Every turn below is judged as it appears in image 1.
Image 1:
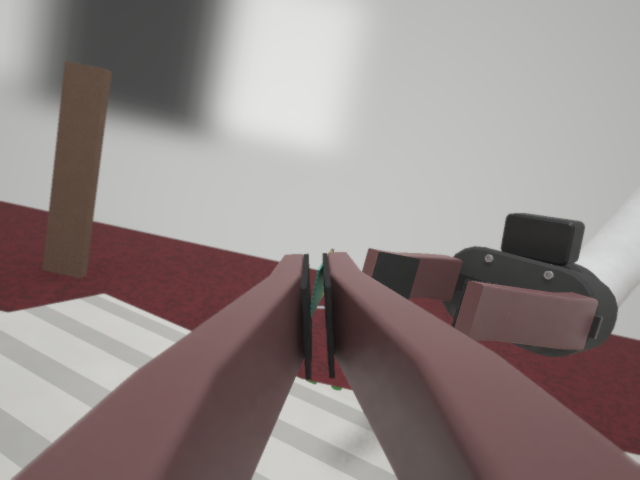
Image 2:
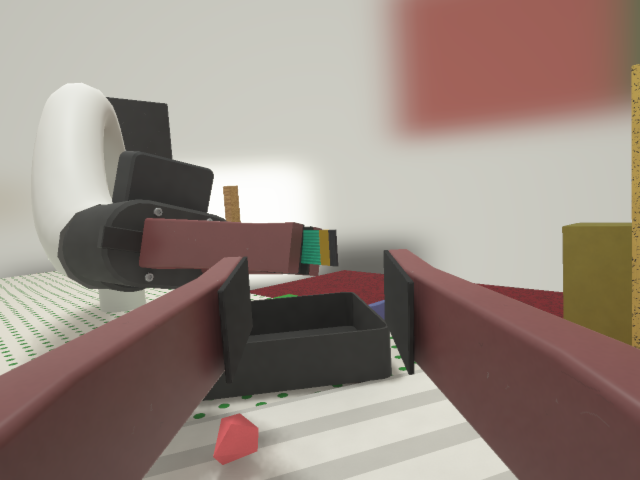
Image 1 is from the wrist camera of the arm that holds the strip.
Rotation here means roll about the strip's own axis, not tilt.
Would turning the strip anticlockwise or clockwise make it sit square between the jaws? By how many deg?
13° anticlockwise
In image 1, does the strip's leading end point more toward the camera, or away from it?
away
